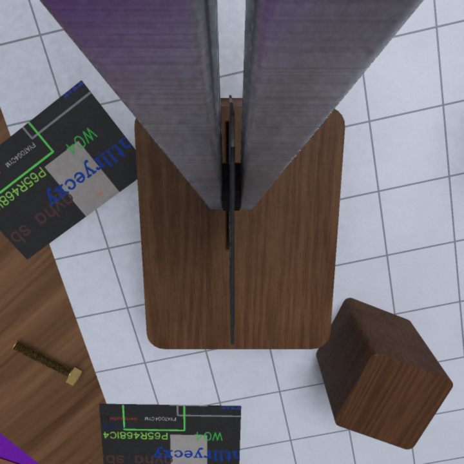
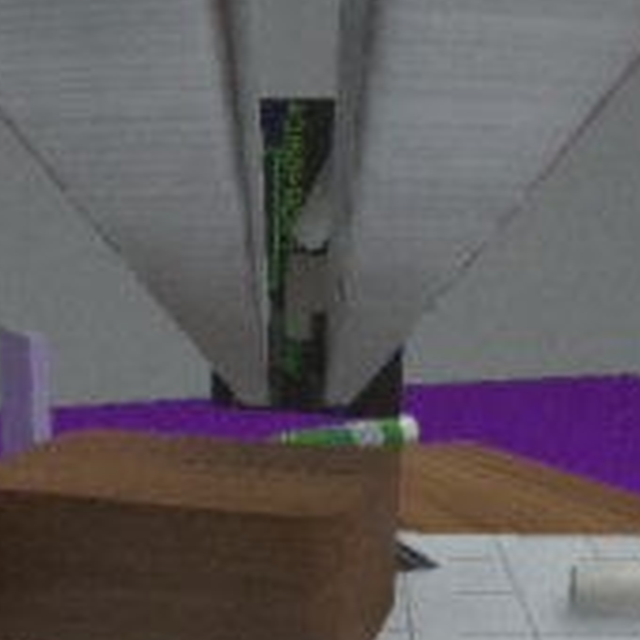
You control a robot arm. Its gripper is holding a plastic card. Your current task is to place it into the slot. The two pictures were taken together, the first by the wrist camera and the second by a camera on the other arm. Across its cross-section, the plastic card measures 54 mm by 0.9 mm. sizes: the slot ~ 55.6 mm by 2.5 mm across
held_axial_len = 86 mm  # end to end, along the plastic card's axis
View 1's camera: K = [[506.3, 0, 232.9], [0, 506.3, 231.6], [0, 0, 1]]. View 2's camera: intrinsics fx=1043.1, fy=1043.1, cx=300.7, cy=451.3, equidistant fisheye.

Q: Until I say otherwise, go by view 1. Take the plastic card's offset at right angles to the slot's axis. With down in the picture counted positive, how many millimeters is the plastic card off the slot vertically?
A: -12.3 mm

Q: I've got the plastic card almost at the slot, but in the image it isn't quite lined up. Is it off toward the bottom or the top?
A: top

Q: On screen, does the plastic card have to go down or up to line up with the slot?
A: Down
